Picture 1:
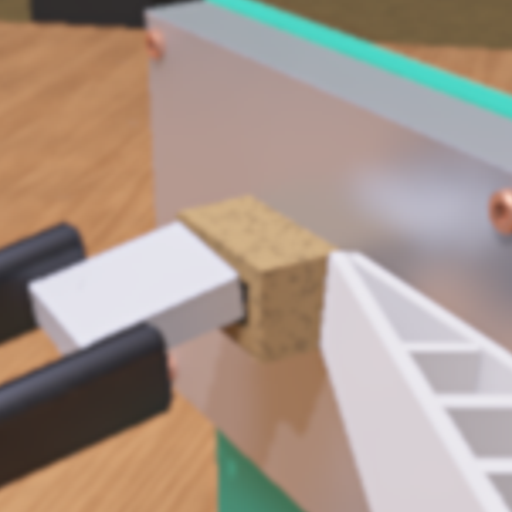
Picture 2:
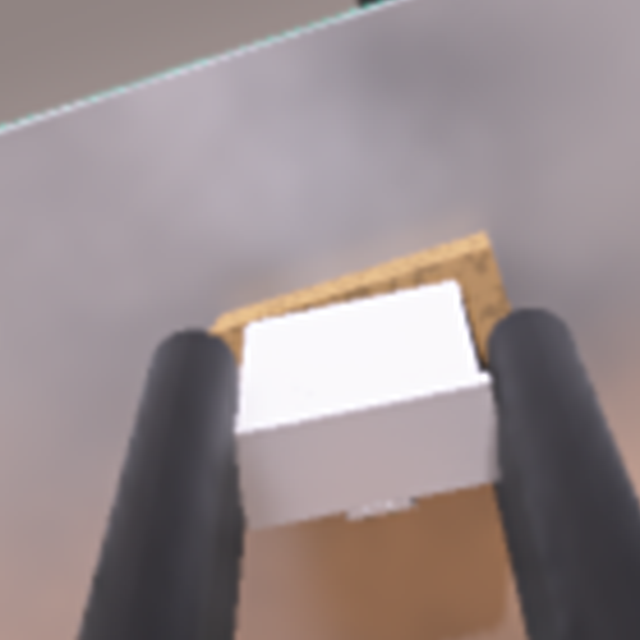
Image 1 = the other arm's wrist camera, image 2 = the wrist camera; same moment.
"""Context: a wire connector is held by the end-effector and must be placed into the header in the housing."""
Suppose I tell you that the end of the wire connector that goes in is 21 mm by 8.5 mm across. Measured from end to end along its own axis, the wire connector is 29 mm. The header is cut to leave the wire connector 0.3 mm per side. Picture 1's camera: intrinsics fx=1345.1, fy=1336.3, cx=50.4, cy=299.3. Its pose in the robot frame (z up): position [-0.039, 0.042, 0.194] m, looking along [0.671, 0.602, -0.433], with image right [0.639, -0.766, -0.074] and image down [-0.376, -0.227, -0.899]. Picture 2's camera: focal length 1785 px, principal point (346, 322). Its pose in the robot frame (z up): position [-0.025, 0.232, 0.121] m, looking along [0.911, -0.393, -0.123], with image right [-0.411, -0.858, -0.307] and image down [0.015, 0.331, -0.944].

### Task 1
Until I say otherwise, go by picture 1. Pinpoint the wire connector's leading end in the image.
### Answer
(211, 267)

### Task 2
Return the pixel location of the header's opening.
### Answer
(217, 285)

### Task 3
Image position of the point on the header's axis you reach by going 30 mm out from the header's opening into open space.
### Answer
(58, 325)

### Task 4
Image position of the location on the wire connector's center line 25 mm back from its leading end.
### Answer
(82, 324)

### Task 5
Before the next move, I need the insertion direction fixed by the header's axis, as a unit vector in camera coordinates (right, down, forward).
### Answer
[0.92, -0.23, 0.31]

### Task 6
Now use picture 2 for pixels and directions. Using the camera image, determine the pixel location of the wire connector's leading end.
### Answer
(360, 341)

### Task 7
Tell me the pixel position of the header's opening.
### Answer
(374, 373)

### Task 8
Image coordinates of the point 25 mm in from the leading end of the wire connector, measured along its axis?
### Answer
(366, 436)

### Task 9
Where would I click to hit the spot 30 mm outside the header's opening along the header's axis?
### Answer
(366, 433)

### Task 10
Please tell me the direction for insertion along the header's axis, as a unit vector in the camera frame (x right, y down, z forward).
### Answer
[0.04, -0.14, 0.99]

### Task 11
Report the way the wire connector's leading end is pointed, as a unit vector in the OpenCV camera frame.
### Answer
[-0.01, -0.32, 0.95]

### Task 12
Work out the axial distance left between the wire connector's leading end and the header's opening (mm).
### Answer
1 mm

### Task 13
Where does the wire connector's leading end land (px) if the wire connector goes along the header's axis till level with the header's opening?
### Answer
(360, 340)

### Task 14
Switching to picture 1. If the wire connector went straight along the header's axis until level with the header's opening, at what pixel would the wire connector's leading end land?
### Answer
(216, 266)

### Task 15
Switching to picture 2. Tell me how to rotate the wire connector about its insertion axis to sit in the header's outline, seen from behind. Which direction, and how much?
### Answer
Counterclockwise, 6 degrees

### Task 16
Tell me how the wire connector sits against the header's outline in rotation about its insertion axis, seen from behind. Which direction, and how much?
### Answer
Clockwise, 6 degrees

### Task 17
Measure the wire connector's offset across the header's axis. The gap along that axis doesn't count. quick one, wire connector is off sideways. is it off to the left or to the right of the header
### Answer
to the left

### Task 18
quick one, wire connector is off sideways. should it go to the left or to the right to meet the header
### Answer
to the right

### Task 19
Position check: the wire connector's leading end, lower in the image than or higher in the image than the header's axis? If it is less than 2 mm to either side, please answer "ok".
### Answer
Higher

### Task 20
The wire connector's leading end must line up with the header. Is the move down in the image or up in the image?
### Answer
Down

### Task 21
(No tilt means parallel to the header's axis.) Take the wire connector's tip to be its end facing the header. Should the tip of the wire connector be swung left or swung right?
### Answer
It should be swung right.

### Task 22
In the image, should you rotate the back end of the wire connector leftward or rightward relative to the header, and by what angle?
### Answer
Leftward, 3°

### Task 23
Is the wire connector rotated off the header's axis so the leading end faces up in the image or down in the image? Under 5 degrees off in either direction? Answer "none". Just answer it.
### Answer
Up

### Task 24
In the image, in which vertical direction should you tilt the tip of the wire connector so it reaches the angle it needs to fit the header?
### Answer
Down

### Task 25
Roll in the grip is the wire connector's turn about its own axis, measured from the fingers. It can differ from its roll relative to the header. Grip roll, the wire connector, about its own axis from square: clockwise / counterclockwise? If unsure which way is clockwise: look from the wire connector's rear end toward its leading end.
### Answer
Counterclockwise

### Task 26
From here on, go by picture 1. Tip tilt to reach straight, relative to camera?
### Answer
6° away from the camera.

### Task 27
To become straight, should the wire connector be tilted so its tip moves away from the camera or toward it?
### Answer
It should be tilted so its tip moves away from the camera.

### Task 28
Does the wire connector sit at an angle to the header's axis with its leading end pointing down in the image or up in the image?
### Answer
Up

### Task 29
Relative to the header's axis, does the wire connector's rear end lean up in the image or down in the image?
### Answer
Down
